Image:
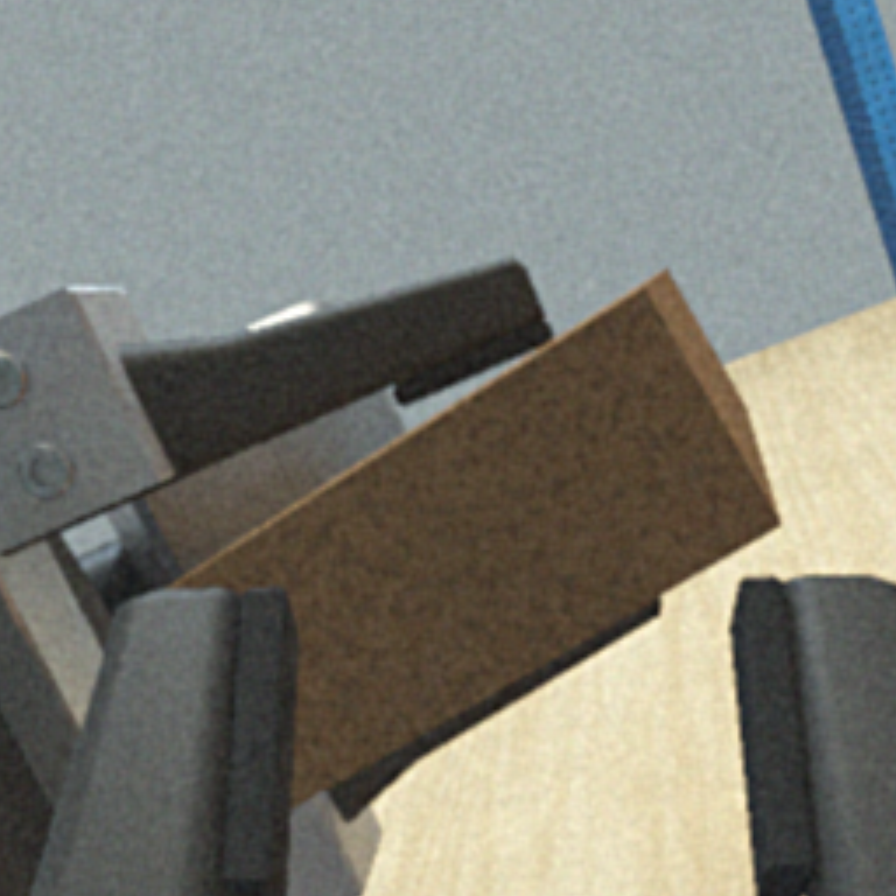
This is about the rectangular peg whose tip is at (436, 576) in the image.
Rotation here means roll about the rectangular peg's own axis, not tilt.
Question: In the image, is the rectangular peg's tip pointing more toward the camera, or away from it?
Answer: Toward
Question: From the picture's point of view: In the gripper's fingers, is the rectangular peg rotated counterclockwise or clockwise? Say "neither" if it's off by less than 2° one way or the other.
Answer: Counterclockwise
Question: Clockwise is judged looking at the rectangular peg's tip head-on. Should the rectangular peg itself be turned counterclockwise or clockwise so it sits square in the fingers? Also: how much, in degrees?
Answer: 8.6° clockwise
